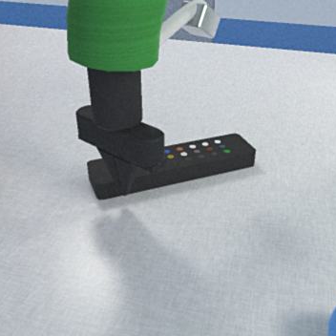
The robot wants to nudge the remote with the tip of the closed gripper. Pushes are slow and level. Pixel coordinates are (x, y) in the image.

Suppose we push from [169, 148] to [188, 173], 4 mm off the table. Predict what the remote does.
It slides, and turns clockwise by about 30° (seen from above).
